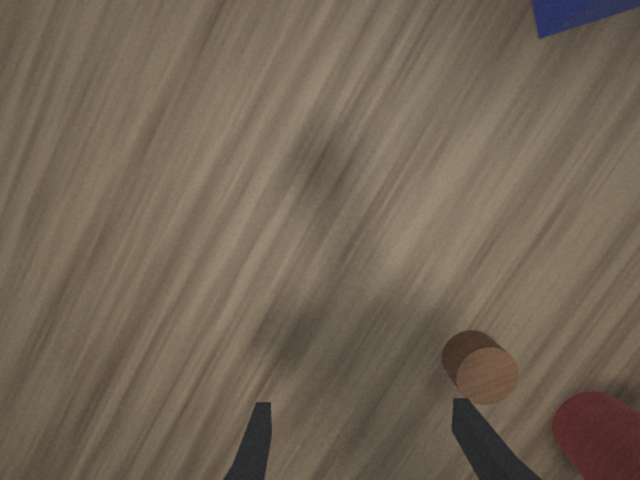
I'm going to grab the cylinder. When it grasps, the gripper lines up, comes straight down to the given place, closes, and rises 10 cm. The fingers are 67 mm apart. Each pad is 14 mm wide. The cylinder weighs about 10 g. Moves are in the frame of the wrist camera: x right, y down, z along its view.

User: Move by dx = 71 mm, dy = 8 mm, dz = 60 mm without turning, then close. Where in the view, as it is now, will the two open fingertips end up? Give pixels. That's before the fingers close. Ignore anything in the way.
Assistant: [416, 373] and [537, 370]

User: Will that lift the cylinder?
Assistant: Yes.
